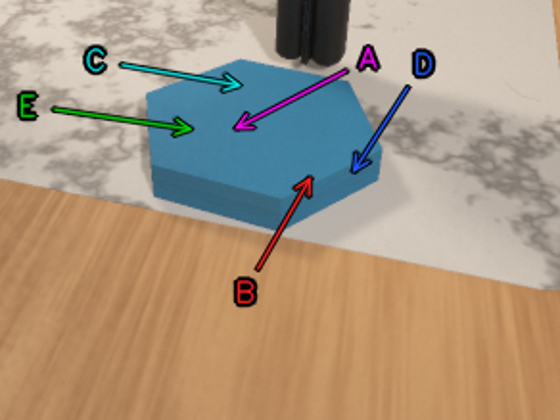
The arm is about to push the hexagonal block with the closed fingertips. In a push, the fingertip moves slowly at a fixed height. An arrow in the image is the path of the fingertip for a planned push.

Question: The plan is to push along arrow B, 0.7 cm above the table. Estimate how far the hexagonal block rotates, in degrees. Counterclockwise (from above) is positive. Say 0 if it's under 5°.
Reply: 18
